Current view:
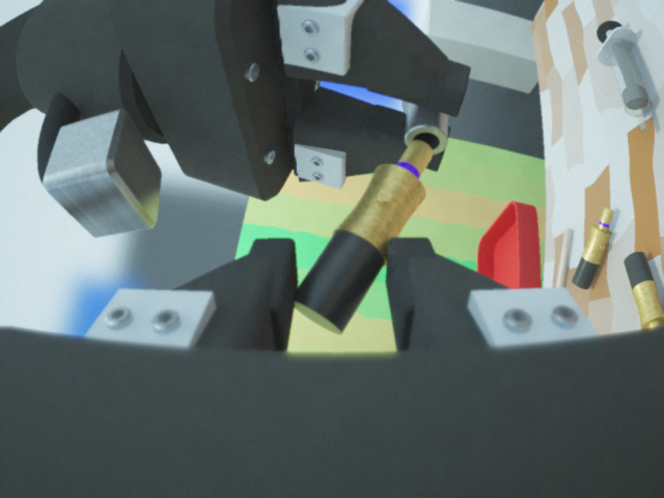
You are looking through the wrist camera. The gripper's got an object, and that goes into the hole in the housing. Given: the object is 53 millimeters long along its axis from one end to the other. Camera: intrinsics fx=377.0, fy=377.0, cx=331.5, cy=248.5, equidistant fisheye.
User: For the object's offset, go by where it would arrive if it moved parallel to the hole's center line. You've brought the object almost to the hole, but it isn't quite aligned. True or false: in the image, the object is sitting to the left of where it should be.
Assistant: True

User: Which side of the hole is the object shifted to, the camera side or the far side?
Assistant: The far side, 1.4 mm.

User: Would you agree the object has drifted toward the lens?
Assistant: No

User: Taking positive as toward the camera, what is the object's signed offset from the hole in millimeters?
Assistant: -1.4 mm

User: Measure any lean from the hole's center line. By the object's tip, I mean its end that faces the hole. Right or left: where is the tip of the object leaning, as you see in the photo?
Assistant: right

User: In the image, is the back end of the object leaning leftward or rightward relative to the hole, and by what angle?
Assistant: Leftward, 22°
